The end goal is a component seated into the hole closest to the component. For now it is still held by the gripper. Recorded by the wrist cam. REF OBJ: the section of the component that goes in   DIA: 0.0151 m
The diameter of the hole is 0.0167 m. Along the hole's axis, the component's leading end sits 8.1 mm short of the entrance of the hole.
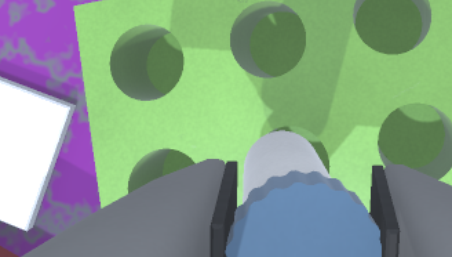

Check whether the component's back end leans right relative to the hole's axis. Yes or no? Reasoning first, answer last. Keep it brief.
Leading end at (281, 168)
50 mm back along its center line: (300, 245)
If it were straight, that would be at (232, 221)
The difference has a component of 67.4 px right
At about 7.82 px/mm, that's 67.4 / 7.82 = 8.6 mm
Its back end leans asin(8.6 / 50) = 10° that way, so its leading end points left
Answer: yes

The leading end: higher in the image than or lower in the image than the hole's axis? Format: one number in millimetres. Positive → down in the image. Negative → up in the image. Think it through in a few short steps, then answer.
Leading end at (281, 168), hole at (290, 166)
Gap along the axis ≈ 8.1 mm
Pushed straight in, it lands at (286, 163)
Its miss has a component of 3.1 px up in the image
Scale that way ≈ 4.87 px/mm
Offset = 3.1 / 4.87 = 0.6 mm
Answer: -0.6

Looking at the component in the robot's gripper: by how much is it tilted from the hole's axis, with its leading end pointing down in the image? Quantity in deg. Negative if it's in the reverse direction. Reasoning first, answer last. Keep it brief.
Leading end at (281, 168)
50 mm back along its center line: (300, 245)
If it were straight, that would be at (232, 221)
The difference has a component of 23.8 px down in the image
At about 8.19 px/mm, that's 23.8 / 8.19 = 2.9 mm
Its back end leans asin(2.9 / 50) = 3° that way, so its leading end points up in the image
Answer: -3

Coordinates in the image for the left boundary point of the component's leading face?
(247, 169)

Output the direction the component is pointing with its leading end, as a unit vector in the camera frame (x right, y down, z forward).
[-0.08, 0.06, 0.99]

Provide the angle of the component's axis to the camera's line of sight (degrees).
11°

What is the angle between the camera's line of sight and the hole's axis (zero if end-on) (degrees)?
10°

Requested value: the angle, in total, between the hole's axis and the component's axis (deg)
10°

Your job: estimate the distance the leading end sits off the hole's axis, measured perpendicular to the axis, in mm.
1.0 mm
